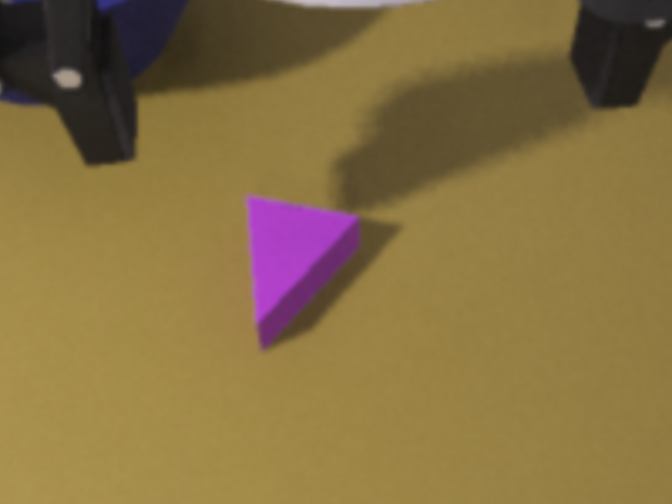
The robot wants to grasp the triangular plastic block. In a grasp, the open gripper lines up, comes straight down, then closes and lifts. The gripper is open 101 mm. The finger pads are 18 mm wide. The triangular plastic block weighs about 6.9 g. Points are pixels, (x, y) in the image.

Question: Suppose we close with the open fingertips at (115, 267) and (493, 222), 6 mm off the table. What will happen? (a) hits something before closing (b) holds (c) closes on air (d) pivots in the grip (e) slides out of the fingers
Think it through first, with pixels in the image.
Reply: Way in: clear.
The fingers overlap it by 7 mm from their tips.
Width at the pads: 28 mm
Once gripped, the pads press on it head-on.
Weight: about 6.9 g
Center of mass: (289, 257), 5 mm horizontally from the middle of where it's gripped
The pads can hold that.
Answer: b
